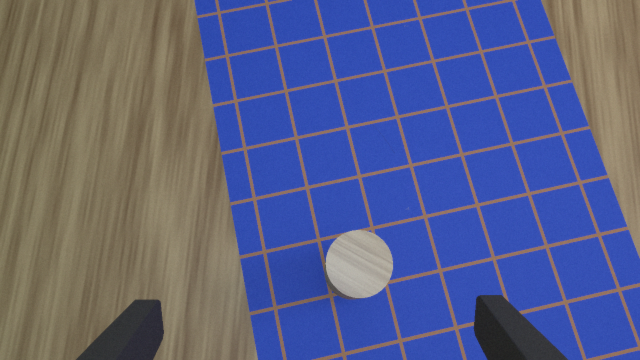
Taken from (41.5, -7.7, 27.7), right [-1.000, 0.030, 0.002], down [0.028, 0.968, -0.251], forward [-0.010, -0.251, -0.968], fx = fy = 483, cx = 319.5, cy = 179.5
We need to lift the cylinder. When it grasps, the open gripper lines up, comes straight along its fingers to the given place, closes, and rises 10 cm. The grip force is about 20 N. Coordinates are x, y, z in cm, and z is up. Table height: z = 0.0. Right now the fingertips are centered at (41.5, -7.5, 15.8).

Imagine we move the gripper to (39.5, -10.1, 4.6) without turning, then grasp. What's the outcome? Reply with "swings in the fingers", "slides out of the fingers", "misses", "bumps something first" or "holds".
holds

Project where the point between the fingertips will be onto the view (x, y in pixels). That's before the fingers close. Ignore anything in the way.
(359, 253)

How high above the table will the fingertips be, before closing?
4.6 cm

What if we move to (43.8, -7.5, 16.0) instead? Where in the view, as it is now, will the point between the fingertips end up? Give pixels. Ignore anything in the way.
(220, 318)

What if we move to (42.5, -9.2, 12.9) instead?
(285, 255)

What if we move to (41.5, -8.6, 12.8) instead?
(317, 276)

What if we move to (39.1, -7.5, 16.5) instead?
(429, 312)

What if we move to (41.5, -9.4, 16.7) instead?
(316, 232)

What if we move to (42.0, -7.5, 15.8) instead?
(298, 315)

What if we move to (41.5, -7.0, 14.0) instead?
(319, 333)
